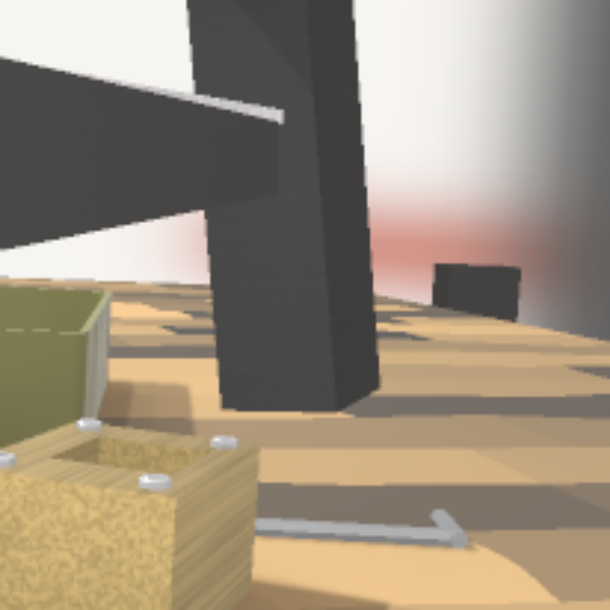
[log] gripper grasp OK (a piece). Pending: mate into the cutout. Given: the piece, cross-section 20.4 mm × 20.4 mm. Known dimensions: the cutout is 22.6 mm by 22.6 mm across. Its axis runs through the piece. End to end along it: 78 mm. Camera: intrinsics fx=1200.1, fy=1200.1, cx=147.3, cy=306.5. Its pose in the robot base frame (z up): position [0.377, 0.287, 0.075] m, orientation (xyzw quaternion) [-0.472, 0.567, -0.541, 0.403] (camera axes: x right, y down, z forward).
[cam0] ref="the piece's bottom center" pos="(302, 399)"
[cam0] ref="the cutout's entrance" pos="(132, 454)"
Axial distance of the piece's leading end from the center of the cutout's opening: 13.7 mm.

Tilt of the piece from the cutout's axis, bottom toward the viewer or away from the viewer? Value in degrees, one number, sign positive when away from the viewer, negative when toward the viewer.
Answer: +1
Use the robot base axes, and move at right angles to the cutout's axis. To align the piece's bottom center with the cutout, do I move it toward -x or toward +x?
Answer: +x
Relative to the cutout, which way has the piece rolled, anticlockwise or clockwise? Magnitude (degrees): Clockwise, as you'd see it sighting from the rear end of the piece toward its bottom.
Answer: Clockwise, 9°
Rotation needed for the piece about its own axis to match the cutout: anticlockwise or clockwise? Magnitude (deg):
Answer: Anticlockwise, 9°
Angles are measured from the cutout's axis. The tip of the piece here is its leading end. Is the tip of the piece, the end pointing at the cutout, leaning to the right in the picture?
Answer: Yes
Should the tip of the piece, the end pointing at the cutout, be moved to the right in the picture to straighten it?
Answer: No
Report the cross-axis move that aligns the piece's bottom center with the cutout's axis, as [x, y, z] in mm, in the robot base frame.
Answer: [18.6, 24.5, 0.0]
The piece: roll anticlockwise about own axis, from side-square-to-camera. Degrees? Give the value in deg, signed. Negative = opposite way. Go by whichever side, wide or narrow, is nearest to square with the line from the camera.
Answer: -24
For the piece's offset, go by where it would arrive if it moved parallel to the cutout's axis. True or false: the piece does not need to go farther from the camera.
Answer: False
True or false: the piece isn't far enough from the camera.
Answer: True
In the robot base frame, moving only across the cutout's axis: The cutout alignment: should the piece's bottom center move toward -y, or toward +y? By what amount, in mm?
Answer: +y, 24.5 mm
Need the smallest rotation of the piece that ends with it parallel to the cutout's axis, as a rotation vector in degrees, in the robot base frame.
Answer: [8, -1, 0]
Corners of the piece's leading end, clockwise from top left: (221, 410), (272, 387), (380, 388), (336, 413)
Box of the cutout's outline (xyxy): [48, 436, 211, 474]
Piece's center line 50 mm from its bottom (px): (279, 100)
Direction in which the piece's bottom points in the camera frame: [0.09, 0.99, 0.10]
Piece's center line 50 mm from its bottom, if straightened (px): (322, 99)
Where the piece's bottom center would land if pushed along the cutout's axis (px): (297, 478)
